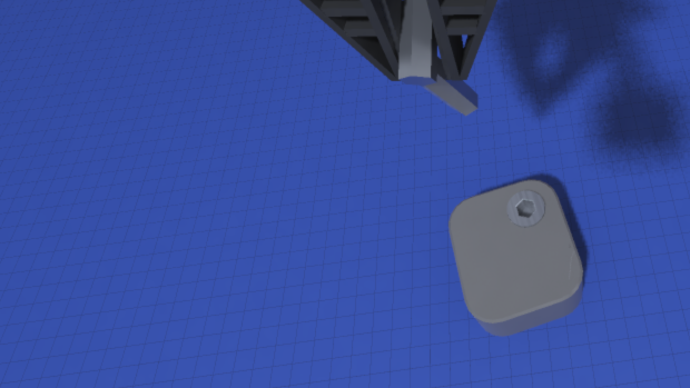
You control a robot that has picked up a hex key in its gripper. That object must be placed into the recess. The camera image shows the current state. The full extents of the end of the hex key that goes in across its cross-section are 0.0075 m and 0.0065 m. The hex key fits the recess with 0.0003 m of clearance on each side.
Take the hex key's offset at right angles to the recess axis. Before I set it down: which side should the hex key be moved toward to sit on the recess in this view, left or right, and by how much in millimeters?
Right, 9.1 millimeters
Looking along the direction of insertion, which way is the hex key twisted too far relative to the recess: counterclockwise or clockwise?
clockwise
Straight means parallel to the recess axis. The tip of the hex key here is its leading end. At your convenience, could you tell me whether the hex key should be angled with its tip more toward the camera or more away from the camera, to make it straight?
Toward
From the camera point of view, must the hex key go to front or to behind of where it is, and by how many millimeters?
To behind, 3.8 mm
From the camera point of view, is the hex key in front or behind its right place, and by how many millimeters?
In front, 3.8 mm
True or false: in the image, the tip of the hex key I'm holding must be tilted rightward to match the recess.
False
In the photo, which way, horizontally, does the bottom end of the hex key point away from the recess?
Right
